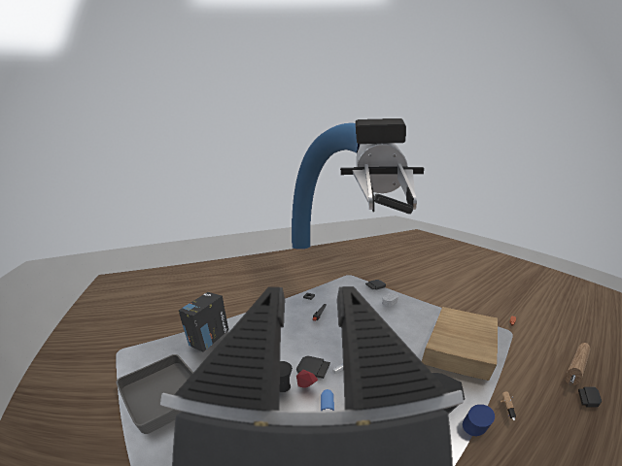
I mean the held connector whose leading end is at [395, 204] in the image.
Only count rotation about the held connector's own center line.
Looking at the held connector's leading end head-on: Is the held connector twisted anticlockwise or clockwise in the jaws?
clockwise
